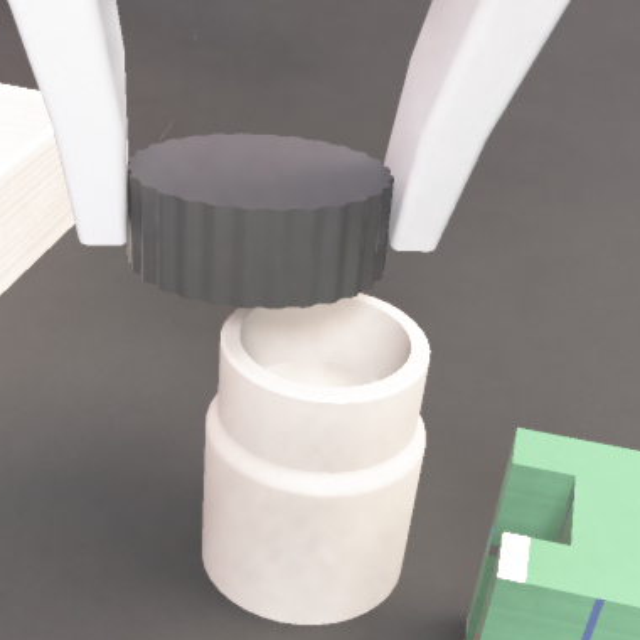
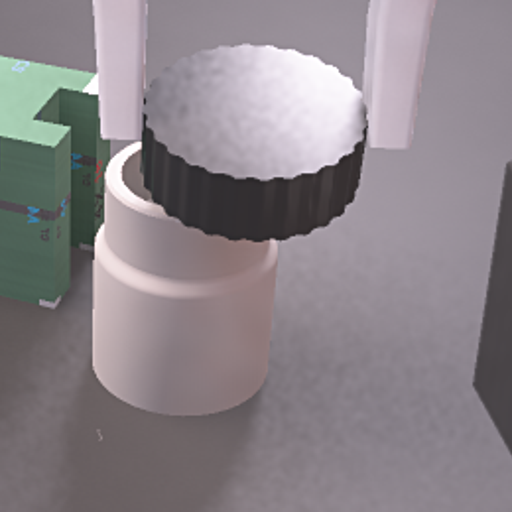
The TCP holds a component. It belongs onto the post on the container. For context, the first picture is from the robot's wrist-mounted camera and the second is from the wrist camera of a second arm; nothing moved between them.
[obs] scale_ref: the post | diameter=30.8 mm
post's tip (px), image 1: (325, 338)
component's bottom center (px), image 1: (256, 259)
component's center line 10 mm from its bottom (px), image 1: (259, 192)
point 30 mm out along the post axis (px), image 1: (347, 139)
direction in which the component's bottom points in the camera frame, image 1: [-0.05, 0.84, 0.54]
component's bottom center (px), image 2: (248, 170)
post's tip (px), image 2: (189, 174)
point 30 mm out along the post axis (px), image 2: (198, 25)
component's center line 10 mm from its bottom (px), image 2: (253, 125)
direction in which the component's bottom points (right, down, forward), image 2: [0.04, 0.74, 0.67]
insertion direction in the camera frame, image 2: [0.03, 0.83, 0.56]
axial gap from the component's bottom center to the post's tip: 7.1 mm
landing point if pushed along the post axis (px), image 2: (246, 205)
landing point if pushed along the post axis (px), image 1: (253, 301)
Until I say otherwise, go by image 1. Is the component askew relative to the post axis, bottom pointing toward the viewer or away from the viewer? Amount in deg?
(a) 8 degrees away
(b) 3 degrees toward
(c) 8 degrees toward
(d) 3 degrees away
c
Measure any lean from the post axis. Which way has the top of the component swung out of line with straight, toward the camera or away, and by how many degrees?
Away from the camera, 8°
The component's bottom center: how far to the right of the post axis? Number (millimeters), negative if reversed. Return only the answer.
-11.1
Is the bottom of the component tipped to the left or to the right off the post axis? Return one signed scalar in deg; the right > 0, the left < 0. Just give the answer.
+1
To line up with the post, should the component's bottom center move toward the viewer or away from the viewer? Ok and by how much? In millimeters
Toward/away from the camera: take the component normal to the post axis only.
8.6 mm toward
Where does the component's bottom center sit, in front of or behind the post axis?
behind
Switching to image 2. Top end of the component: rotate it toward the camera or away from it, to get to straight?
Away
